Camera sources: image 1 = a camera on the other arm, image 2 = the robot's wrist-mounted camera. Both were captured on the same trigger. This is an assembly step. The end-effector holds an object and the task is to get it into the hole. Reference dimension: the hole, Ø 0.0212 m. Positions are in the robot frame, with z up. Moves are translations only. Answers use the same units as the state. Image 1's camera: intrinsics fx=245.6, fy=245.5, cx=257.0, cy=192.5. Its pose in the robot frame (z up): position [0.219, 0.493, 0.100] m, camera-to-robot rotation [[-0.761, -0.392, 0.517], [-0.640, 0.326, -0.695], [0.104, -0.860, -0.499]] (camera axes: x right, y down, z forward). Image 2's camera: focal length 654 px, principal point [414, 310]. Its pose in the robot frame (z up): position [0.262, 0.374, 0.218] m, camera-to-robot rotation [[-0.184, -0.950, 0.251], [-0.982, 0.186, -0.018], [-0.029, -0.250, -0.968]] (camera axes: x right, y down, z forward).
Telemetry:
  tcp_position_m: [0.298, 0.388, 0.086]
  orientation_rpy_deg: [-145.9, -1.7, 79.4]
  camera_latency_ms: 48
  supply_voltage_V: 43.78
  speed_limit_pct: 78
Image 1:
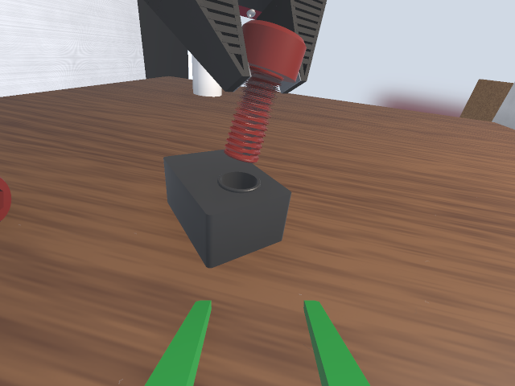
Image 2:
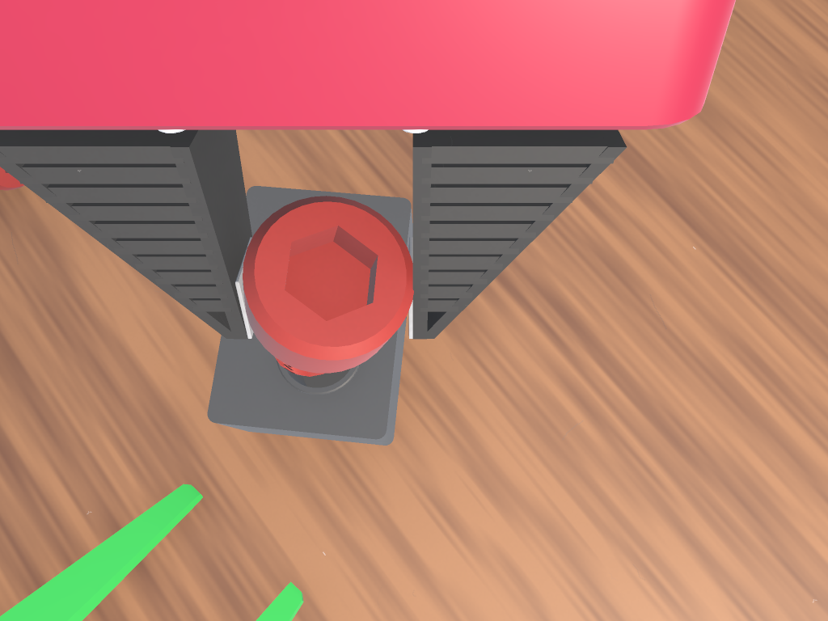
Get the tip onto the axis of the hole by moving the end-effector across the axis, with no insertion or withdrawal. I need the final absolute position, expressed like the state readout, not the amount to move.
[0.298, 0.388, 0.086]
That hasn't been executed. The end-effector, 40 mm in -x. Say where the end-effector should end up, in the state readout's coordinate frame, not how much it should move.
[0.258, 0.388, 0.086]
